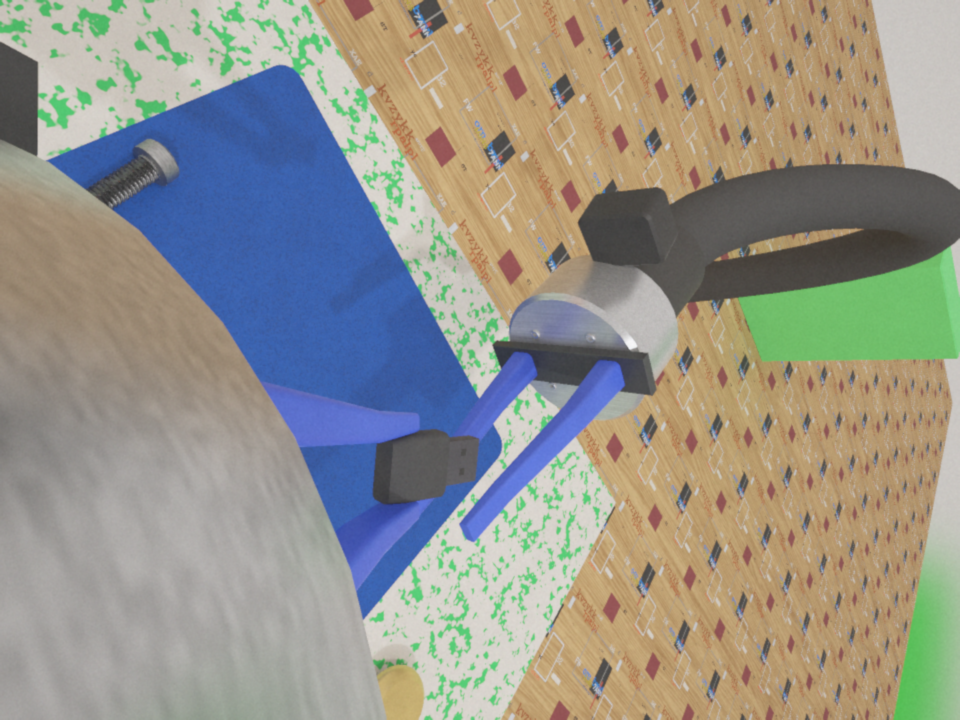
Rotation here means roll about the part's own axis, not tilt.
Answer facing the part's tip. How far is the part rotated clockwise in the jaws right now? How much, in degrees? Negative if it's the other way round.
-8
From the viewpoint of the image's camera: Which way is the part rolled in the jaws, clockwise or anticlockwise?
Clockwise
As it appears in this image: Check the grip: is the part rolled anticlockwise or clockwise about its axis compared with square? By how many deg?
Clockwise, 8°
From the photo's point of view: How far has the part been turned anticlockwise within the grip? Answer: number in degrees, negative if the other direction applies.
-8
